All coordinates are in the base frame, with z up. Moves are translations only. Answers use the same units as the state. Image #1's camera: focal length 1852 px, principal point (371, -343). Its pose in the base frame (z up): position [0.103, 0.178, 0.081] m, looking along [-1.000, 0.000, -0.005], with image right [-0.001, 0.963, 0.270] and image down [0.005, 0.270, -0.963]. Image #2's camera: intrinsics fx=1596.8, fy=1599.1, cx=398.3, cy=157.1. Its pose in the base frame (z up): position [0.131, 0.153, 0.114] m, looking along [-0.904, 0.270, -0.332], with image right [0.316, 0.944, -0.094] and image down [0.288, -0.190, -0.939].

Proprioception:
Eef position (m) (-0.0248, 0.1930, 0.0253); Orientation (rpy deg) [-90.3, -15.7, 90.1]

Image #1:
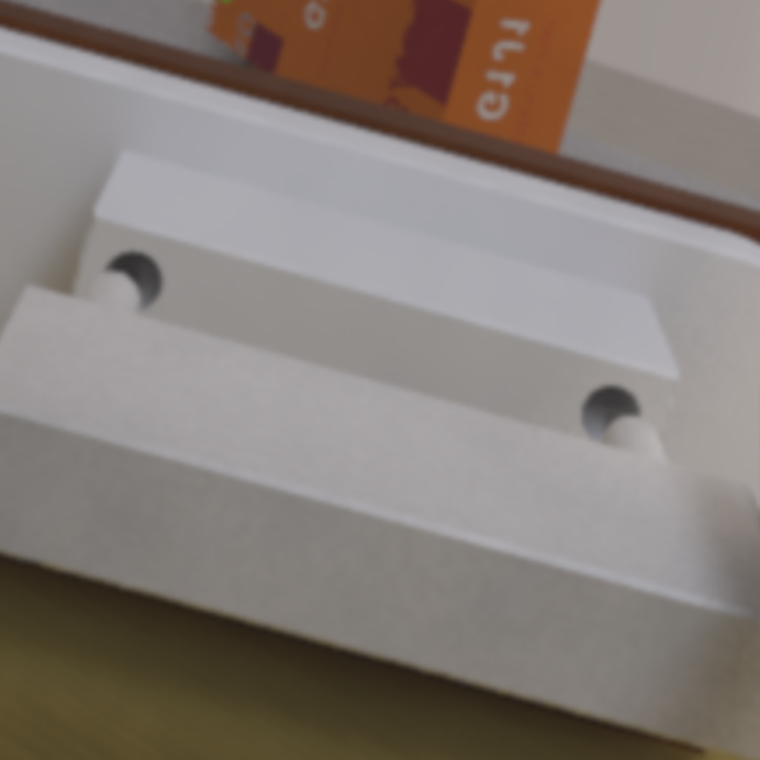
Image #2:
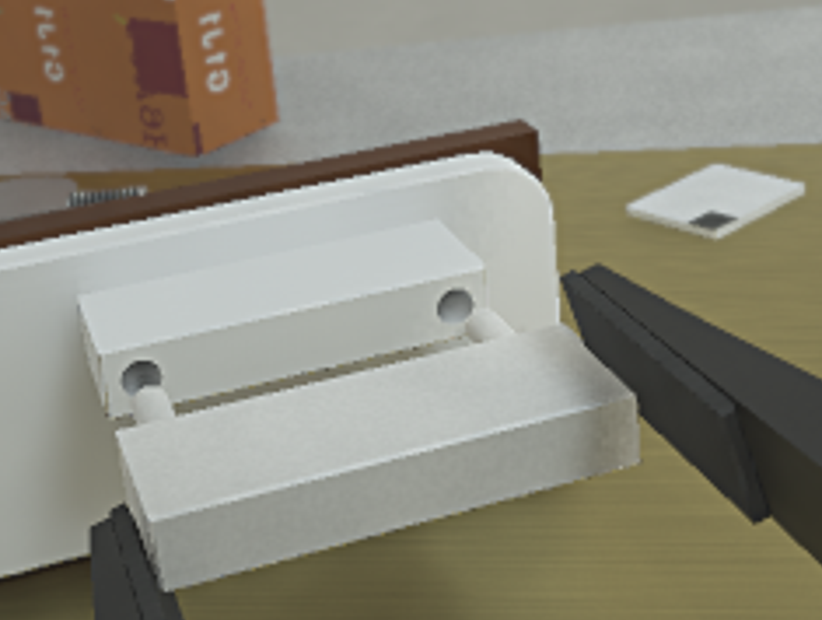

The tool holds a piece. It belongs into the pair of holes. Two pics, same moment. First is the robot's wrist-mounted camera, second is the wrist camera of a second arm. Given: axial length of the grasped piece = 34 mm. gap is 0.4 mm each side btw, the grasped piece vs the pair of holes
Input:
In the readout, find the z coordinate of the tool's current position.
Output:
0.0253 m
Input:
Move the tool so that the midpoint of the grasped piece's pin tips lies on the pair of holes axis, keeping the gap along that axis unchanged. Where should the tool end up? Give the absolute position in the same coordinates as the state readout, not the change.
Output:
(-0.0248, 0.1938, 0.0226)
